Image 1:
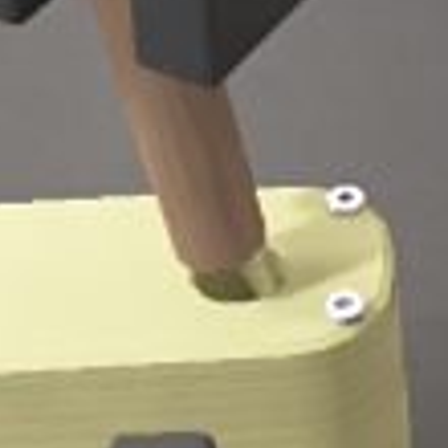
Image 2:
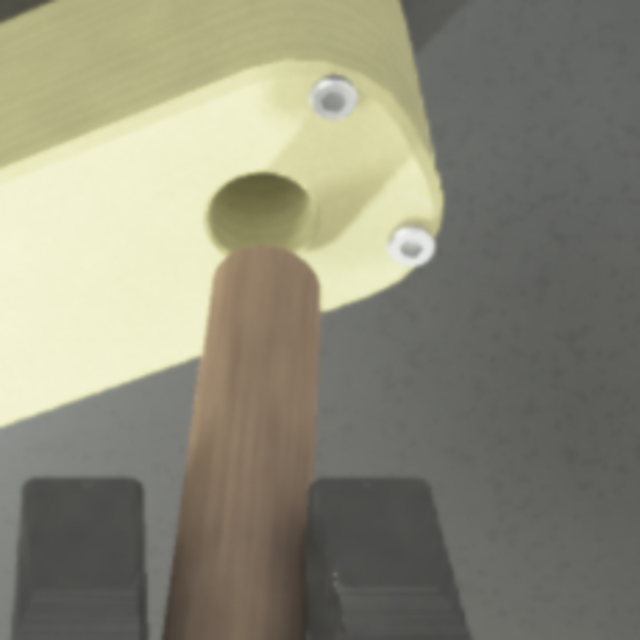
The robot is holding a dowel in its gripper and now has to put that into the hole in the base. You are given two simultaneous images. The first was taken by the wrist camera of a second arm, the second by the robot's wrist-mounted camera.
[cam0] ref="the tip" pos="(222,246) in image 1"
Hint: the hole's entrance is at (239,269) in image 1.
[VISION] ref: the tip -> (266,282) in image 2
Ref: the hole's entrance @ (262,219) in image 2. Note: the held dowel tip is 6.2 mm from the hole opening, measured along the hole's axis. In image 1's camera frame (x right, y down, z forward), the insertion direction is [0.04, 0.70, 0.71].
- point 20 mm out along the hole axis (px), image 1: (215,134)
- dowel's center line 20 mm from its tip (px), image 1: (180,108)
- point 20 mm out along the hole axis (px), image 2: (265,351)
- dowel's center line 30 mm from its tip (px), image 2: (244,524)
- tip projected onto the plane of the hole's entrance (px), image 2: (265,244)
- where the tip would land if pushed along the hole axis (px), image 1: (229,286)

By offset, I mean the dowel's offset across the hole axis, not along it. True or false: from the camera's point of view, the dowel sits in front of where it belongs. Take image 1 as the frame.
True

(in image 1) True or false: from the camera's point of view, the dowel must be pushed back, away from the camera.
True

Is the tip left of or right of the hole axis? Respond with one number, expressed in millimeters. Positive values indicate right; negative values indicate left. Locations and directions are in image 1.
-1.5

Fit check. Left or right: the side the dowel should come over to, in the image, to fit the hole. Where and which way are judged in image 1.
Right

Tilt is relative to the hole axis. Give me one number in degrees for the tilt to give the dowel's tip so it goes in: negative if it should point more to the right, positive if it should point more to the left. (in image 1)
+5°

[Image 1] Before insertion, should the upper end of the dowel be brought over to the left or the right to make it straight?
right

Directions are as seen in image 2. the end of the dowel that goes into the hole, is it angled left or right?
right
